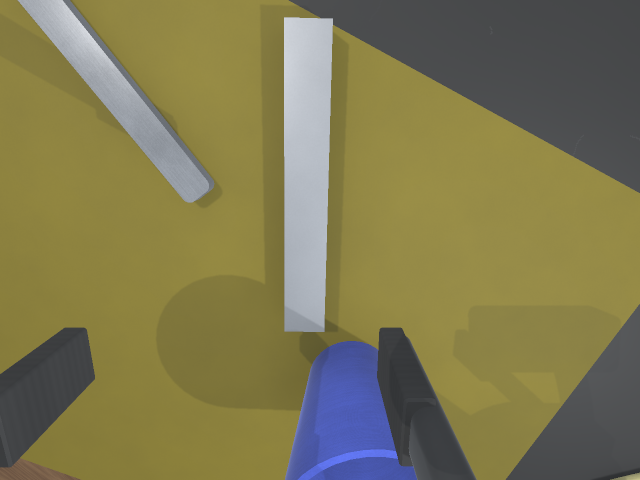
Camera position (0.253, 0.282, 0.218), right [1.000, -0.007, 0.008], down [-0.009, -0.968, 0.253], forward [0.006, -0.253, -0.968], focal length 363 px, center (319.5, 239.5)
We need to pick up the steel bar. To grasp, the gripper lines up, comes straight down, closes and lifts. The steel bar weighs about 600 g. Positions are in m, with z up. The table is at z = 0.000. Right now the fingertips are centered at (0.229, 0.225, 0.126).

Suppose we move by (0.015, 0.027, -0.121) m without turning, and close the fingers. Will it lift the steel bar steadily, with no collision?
Yes.
